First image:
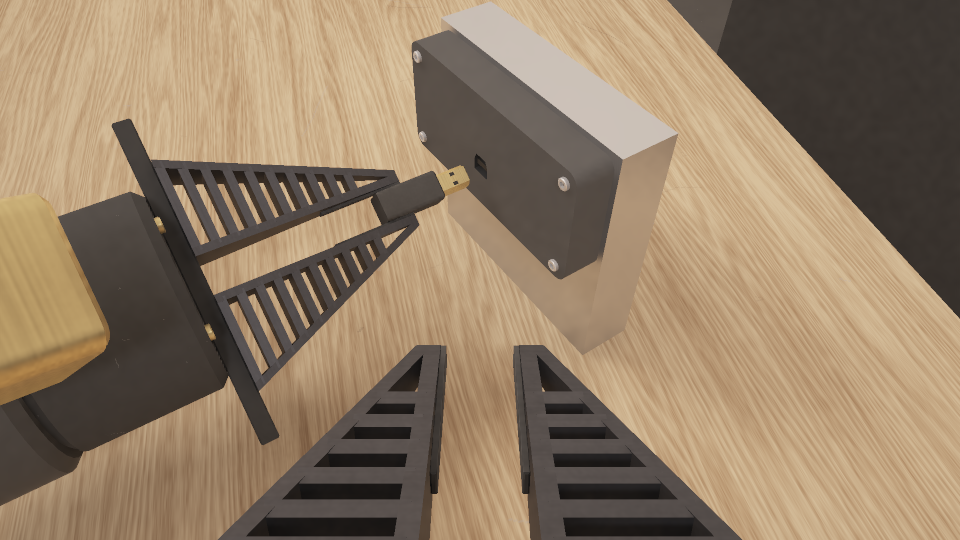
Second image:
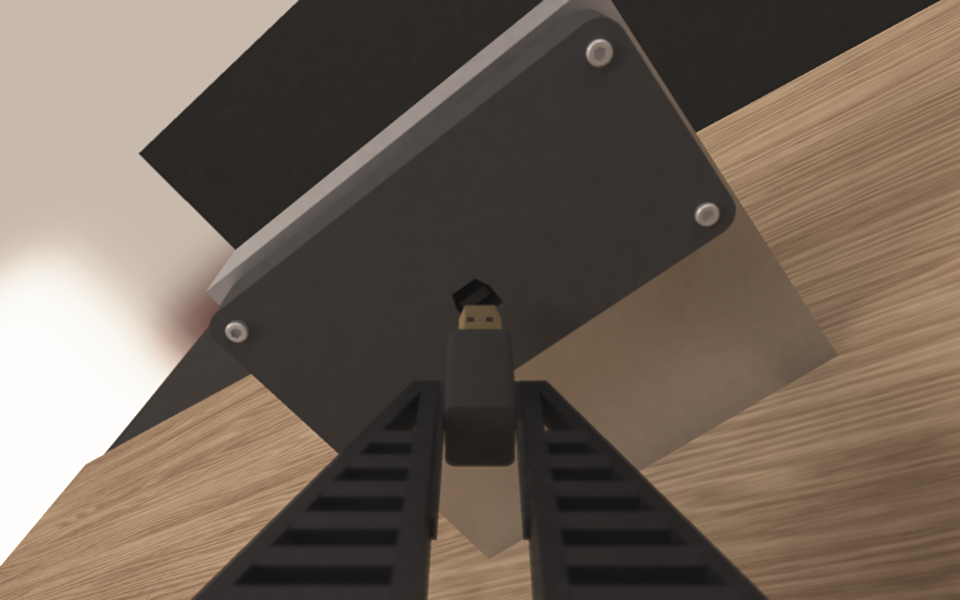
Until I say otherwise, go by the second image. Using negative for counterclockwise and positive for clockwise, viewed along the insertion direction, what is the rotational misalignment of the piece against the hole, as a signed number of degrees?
+38°
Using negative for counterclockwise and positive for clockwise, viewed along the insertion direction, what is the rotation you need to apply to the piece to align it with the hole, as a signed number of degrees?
-38°
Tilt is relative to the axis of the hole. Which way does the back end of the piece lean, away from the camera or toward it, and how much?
Away from the camera, 2 degrees.
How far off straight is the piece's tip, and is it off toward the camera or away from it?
2°, toward the camera
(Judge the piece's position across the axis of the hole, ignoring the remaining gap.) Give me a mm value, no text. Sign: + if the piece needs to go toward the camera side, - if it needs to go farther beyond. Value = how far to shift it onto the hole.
1
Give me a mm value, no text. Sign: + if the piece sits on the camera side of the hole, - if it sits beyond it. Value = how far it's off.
-1
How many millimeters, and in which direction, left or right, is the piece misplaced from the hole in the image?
1 mm, right
